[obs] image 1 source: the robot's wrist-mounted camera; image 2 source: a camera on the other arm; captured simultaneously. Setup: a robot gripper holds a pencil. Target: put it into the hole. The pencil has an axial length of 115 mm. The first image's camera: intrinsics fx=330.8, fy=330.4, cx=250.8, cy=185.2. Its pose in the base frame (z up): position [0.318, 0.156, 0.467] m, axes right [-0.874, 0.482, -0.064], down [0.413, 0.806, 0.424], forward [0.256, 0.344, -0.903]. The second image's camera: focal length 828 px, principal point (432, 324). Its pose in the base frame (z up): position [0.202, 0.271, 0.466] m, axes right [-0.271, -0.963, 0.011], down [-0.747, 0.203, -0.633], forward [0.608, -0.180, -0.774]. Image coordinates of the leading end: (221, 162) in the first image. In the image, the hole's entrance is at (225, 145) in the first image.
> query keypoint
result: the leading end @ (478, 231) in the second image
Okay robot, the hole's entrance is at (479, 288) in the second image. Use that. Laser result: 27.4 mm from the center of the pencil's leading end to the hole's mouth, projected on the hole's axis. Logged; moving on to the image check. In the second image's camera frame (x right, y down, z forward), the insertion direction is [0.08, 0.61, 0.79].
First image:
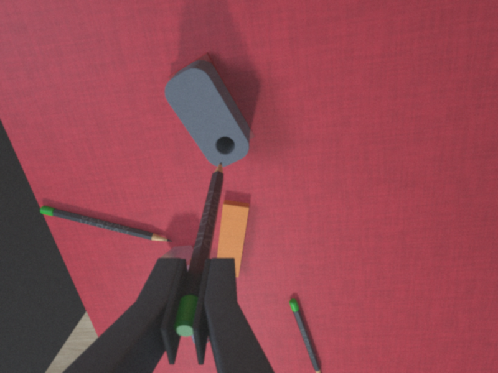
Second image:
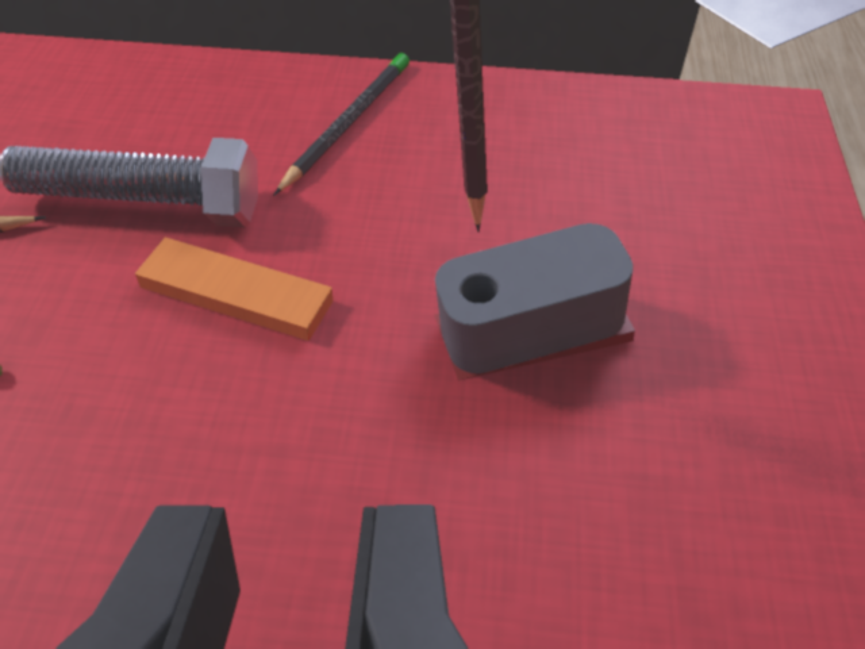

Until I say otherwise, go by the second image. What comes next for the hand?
It's lined up and straight, so push it straight in.
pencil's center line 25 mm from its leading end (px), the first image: (216, 183)
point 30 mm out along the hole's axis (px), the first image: (221, 165)
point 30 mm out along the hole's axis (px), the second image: (475, 226)
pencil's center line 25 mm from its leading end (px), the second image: (474, 171)
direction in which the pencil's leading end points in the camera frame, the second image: [0.09, 0.61, 0.79]
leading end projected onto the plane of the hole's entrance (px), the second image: (481, 287)
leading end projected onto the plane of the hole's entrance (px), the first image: (224, 144)
